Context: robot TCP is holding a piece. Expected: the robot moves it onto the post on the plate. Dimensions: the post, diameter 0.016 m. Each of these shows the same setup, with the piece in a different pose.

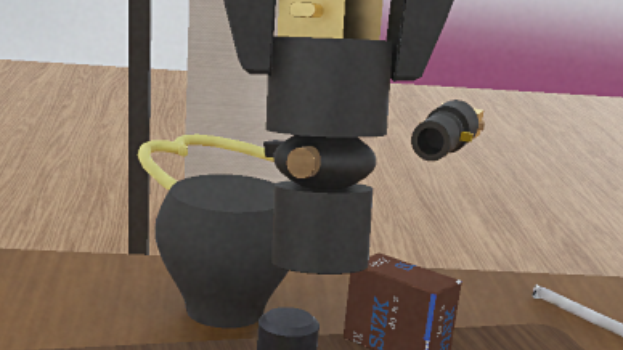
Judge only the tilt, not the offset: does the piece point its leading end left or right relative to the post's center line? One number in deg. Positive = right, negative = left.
+2

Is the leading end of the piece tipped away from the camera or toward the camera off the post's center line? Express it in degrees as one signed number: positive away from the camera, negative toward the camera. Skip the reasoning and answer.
-10

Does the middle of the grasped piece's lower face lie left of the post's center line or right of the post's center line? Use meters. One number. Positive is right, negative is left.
+0.0067

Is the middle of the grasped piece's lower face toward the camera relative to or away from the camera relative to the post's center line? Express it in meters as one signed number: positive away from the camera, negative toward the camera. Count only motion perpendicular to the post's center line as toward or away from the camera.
+0.0011

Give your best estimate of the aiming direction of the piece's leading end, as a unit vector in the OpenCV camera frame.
[-0.04, 0.96, 0.29]

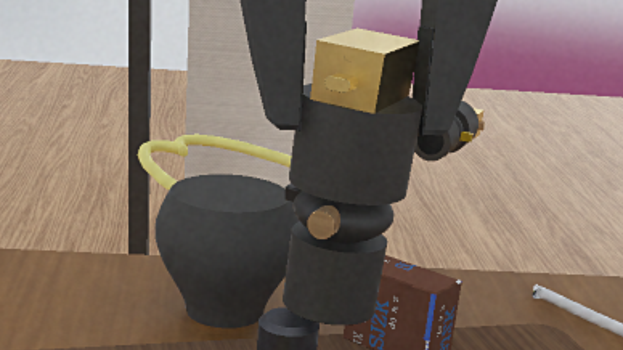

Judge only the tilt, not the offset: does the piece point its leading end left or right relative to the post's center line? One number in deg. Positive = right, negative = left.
-3

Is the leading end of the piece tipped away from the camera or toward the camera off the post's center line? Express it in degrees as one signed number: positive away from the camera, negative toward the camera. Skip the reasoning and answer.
-1

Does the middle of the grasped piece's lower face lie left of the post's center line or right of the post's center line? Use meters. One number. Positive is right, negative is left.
+0.0100

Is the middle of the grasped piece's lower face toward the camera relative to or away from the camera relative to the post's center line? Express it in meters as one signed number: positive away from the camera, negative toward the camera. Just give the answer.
+0.0051

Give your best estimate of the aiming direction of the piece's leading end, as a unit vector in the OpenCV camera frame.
[-0.13, 0.88, 0.45]

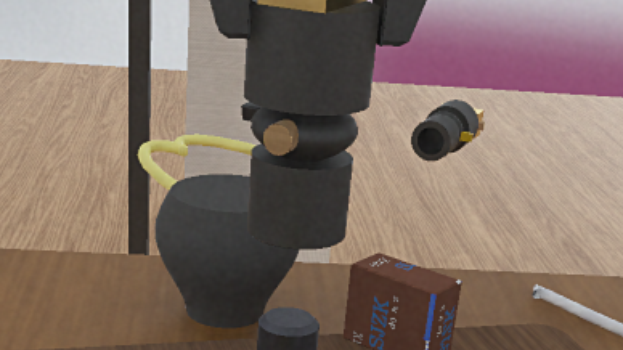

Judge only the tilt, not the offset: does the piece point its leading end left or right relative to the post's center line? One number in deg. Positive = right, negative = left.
0

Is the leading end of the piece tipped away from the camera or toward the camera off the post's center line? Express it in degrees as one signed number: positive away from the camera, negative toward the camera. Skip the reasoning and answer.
0

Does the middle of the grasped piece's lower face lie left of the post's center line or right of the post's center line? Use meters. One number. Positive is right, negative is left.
0.0000

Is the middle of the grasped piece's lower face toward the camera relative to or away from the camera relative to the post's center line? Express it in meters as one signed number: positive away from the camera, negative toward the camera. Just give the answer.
-0.0003

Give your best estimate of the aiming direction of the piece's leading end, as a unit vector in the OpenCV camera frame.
[-0.07, 0.89, 0.46]

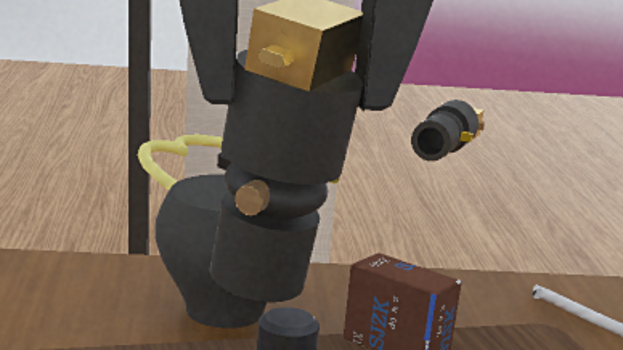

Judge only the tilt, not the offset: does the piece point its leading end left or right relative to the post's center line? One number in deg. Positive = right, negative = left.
-7

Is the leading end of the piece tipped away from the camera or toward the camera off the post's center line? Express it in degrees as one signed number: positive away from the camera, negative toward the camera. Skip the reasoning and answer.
+4

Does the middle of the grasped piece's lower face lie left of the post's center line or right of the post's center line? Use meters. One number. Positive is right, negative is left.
-0.0092

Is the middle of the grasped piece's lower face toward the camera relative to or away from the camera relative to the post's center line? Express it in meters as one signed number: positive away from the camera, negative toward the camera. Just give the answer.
+0.0015

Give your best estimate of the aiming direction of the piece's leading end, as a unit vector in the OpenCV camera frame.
[-0.20, 0.83, 0.52]

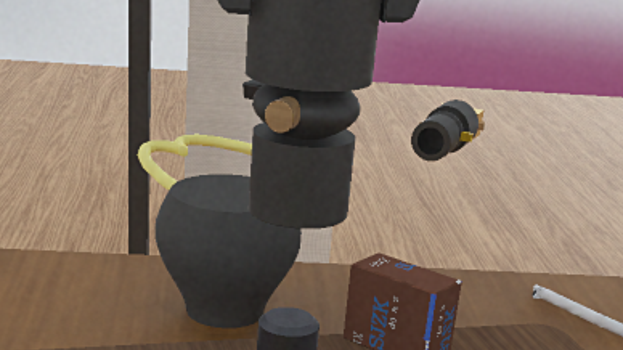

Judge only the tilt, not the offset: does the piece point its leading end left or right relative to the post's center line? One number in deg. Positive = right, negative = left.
0

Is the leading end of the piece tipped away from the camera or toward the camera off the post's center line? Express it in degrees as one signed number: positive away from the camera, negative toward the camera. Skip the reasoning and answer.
0

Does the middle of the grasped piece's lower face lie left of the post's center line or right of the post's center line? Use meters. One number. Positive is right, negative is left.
0.0000

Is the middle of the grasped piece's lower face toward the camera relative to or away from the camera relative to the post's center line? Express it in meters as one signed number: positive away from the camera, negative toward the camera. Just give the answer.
0.0000

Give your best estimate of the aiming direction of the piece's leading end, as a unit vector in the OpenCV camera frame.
[-0.07, 0.89, 0.46]

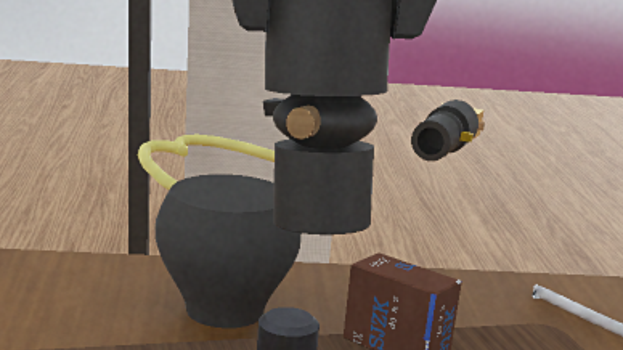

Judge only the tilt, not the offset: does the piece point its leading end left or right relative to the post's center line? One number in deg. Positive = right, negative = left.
+3

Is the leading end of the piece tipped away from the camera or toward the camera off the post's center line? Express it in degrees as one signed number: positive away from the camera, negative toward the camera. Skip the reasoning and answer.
-7

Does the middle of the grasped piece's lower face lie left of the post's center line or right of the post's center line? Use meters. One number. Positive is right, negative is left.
+0.0063

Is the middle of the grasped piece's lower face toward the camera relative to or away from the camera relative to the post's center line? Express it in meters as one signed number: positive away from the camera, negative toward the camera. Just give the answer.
+0.0050

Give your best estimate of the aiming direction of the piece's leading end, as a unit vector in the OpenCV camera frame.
[-0.02, 0.94, 0.35]

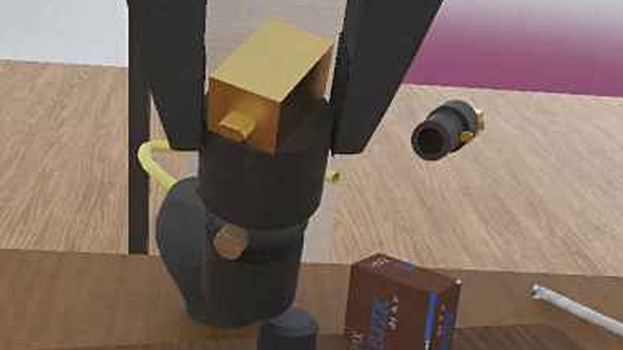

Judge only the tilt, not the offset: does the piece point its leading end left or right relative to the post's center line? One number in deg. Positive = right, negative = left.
-2

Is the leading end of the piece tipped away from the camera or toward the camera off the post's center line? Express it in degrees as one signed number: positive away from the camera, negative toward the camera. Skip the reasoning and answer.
+21

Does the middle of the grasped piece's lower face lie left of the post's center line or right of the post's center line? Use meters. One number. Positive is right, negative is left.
-0.0111

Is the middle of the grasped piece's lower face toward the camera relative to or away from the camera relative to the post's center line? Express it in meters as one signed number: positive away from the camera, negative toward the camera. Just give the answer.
+0.0044

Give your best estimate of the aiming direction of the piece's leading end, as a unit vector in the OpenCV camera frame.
[-0.11, 0.66, 0.74]

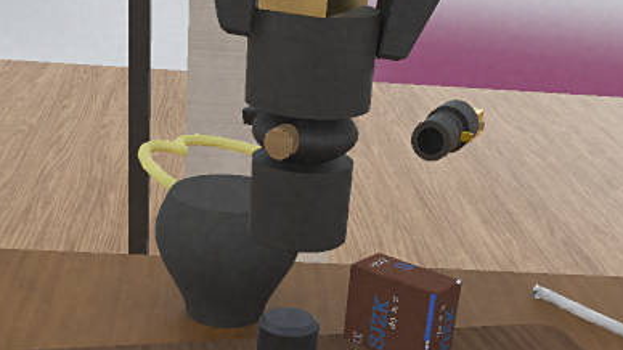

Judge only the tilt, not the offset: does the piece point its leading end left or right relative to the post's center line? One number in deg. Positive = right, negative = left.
0

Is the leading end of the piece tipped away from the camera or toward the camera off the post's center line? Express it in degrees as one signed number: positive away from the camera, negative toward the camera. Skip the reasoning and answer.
0

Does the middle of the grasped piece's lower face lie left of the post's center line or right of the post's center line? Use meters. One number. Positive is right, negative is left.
+0.0002

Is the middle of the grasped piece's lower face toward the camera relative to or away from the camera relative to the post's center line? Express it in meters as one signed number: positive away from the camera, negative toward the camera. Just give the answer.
+0.0001

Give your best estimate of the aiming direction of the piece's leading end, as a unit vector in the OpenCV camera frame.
[-0.07, 0.89, 0.46]
